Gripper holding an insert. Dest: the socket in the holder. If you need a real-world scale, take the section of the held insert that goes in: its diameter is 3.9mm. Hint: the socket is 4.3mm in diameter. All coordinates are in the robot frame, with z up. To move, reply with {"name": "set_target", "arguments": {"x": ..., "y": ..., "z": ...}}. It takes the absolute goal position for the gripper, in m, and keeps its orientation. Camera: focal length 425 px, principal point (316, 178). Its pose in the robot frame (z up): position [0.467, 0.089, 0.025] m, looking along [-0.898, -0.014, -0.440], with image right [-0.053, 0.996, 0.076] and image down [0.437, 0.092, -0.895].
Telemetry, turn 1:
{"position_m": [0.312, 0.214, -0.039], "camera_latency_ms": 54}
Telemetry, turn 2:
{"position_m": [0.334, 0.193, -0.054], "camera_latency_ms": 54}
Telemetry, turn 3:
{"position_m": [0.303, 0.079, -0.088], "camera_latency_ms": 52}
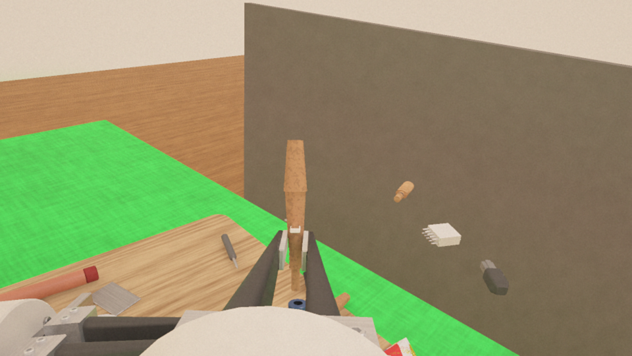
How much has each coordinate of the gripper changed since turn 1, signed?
[-0.009, -0.135, -0.049]
